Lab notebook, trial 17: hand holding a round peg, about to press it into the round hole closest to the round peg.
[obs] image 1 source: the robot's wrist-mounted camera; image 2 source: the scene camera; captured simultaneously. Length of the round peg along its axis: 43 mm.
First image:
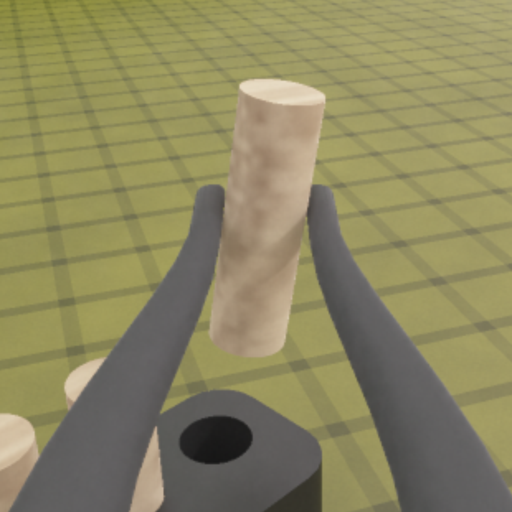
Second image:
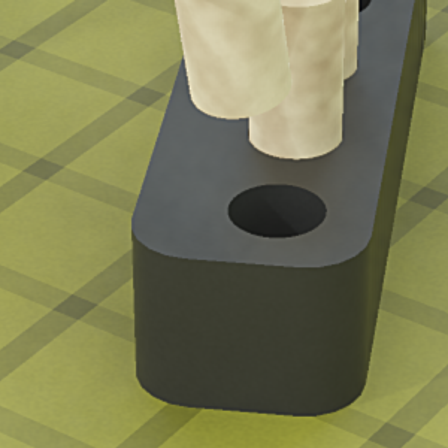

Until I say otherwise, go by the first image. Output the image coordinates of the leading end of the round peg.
(247, 335)

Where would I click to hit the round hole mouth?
(215, 439)

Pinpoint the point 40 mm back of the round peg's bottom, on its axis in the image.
(279, 111)

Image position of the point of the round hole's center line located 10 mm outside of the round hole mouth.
(212, 393)

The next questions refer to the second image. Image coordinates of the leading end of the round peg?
(241, 87)

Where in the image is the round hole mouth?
(277, 210)

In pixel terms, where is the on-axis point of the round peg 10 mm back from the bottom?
(231, 22)

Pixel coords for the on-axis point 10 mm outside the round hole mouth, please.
(277, 146)

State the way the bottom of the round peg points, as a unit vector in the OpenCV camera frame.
[0.13, 0.72, 0.69]

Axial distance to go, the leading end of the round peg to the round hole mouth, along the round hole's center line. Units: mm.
21.5 mm

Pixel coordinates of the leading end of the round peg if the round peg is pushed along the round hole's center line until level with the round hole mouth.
(241, 228)

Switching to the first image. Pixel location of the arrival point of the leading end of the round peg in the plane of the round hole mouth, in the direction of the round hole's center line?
(252, 436)

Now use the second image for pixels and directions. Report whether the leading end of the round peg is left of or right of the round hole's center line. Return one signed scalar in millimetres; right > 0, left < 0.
-4.8

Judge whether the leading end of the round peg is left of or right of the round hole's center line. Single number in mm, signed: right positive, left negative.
-4.8

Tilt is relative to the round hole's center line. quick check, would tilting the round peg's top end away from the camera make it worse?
no

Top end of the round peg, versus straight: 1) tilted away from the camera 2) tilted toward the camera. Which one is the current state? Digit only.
2

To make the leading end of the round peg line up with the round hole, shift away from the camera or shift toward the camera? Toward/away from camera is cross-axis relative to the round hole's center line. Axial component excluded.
away

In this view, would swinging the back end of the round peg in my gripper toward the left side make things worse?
Yes
